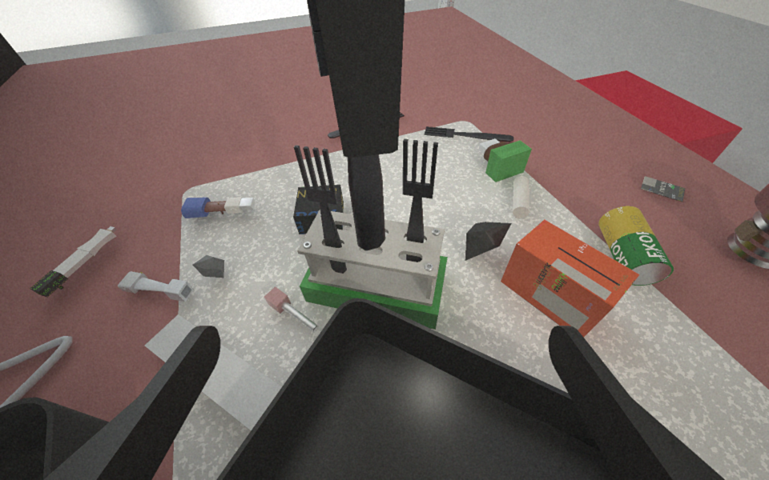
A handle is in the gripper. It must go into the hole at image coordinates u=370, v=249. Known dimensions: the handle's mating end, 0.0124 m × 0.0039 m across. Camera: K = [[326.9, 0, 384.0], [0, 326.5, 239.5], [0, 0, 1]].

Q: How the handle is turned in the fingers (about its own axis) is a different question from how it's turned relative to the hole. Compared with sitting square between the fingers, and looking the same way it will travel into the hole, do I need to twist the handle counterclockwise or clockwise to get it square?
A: clockwise
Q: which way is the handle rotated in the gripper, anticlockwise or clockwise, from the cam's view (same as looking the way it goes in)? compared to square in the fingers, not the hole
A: anticlockwise
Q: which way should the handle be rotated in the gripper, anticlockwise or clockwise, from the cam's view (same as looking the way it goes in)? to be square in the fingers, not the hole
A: clockwise
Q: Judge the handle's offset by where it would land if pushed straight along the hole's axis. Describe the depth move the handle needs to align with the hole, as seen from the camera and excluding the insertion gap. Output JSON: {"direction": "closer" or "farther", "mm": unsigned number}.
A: {"direction": "farther", "mm": 51.3}
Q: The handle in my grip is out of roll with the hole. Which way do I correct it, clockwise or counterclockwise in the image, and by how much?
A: Clockwise, by 33°.
